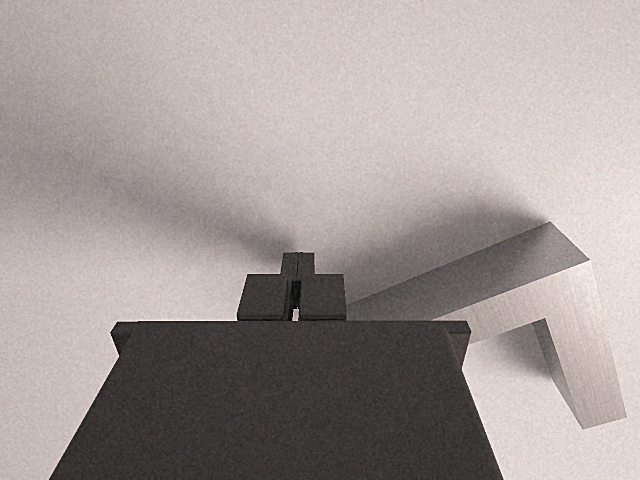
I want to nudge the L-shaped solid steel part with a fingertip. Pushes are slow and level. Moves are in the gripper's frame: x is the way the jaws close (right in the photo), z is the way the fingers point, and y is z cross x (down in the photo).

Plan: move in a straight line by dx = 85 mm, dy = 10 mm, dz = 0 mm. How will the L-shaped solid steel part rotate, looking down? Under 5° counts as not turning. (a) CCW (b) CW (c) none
c

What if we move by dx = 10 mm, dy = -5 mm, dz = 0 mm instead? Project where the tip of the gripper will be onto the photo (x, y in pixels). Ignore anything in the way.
(322, 255)
